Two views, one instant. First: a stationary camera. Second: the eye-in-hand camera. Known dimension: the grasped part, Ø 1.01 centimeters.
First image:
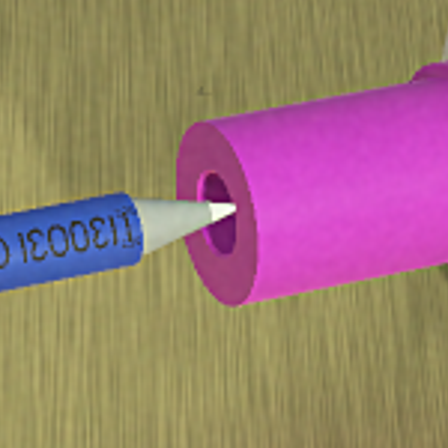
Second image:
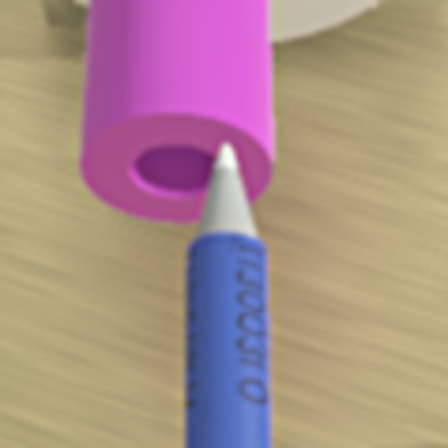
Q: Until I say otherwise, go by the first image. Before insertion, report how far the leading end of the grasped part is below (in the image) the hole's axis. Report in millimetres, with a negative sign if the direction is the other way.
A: -0.4
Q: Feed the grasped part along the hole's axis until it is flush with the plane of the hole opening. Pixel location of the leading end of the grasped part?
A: [245, 205]
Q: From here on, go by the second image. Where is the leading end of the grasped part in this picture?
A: [225, 147]
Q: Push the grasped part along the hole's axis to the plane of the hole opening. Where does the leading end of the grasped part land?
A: [225, 136]
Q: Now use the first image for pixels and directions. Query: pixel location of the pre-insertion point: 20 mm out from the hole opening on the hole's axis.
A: [84, 240]
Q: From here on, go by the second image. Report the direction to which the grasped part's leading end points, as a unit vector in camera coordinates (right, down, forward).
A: [-0.02, -0.89, 0.45]
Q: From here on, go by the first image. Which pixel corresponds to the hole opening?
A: [216, 214]
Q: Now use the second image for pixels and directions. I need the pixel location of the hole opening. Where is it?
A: [176, 171]
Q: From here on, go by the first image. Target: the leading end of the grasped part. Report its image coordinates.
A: [233, 207]
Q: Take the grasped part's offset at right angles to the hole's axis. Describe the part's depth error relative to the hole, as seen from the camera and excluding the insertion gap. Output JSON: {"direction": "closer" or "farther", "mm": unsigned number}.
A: {"direction": "closer", "mm": 10.4}
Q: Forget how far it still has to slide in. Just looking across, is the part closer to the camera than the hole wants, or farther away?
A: closer
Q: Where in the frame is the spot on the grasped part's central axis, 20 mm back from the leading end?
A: [99, 234]
